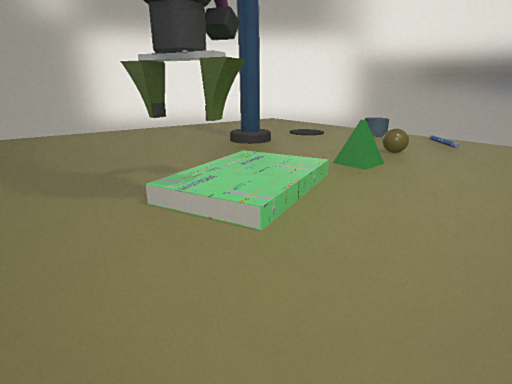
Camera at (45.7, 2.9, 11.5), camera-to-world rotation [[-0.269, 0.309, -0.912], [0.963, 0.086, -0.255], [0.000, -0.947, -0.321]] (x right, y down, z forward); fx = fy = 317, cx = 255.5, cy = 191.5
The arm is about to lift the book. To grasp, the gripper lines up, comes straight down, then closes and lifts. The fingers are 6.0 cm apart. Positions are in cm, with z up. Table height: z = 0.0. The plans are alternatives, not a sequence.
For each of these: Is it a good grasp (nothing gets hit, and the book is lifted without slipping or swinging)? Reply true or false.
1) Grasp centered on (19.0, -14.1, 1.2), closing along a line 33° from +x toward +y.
false
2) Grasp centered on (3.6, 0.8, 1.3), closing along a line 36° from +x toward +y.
false
